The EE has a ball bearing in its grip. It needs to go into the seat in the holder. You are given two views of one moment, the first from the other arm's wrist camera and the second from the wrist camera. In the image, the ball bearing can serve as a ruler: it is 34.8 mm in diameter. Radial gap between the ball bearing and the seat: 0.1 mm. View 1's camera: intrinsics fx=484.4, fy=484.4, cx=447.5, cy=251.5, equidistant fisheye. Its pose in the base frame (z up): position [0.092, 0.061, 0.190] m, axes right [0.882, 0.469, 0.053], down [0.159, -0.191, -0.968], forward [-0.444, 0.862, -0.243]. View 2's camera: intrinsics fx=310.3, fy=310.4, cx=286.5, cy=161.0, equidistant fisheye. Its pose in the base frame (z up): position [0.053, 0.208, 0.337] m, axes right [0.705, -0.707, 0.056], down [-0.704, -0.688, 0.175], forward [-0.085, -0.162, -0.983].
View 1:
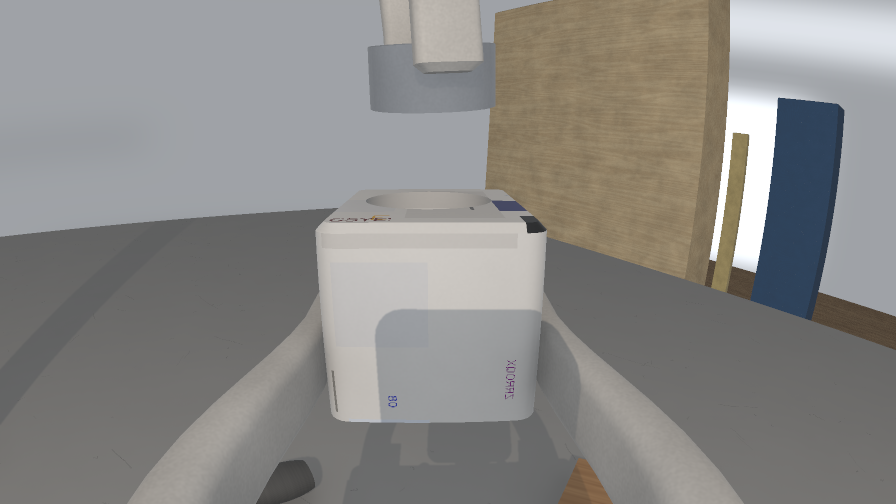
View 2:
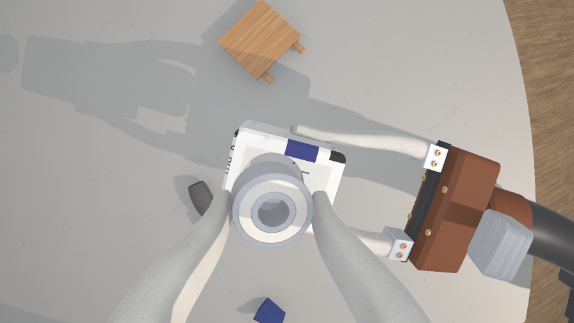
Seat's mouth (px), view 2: (272, 183)
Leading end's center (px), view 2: (268, 196)
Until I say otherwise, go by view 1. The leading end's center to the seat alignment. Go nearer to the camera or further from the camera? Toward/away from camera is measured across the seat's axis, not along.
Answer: Nearer
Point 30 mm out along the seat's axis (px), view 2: (271, 202)
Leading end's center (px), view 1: (433, 105)
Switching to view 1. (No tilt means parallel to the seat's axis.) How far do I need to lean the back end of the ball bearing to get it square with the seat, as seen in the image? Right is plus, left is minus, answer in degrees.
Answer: 2°
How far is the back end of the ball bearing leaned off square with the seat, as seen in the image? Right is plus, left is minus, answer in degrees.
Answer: -2°
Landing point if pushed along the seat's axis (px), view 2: (268, 180)
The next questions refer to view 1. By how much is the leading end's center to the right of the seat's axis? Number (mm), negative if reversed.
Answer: +1.2
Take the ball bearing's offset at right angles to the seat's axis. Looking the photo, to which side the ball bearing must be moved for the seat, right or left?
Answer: Left
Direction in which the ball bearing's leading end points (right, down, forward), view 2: [-0.19, -0.28, 0.94]
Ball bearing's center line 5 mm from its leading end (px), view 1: (432, 87)
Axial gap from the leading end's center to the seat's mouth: 26.3 mm
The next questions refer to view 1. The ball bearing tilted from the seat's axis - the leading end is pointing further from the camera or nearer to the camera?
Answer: Further
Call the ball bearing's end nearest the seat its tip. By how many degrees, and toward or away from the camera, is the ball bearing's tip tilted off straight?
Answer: 9 degrees, away from the camera.
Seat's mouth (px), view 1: (428, 199)
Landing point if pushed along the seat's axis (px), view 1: (432, 198)
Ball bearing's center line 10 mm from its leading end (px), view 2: (271, 205)
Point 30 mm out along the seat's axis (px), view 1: (428, 91)
